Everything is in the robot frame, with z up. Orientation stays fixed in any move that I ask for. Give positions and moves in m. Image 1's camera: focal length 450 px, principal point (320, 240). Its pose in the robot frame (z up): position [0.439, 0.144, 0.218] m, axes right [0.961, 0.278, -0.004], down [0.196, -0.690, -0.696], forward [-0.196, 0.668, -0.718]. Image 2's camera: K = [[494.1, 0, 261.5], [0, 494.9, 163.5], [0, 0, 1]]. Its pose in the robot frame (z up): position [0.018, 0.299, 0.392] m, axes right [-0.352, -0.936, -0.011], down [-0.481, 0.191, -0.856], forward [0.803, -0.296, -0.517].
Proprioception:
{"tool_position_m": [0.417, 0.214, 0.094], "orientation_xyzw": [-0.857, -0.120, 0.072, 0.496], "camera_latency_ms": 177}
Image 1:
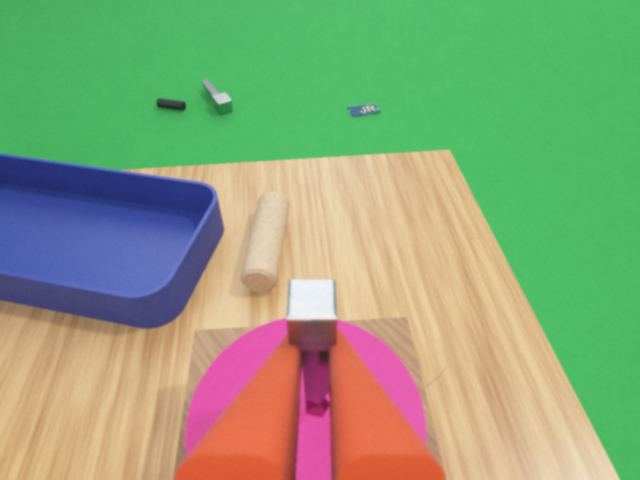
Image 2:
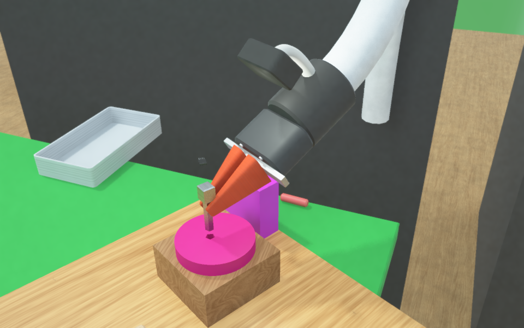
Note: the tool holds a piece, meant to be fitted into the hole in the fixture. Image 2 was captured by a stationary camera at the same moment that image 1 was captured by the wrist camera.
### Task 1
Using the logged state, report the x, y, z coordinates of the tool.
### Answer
[0.417, 0.214, 0.094]
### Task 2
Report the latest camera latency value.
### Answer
177 ms
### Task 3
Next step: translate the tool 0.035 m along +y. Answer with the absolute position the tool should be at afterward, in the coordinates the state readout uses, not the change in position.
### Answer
[0.417, 0.249, 0.094]
